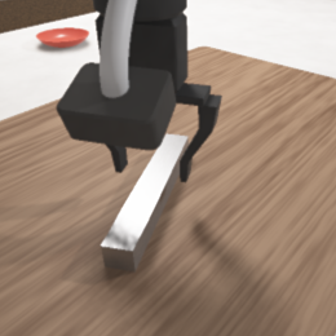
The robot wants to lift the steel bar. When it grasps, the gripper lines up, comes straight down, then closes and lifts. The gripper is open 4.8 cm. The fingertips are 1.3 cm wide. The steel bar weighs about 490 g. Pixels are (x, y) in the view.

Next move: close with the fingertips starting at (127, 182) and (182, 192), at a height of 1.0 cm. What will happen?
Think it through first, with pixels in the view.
Way in: clear.
The fingers overlap it by 0.9 cm from their tips.
Width at the pads: 2.1 cm
Once gripped, the pads press on it head-on.
Weight: about 490 g
Center of mass: (153, 190), 0.3 cm horizontally from the middle of where it's gripped
The pads can hold that.
Answer: It's held firmly, and lifts cleanly.
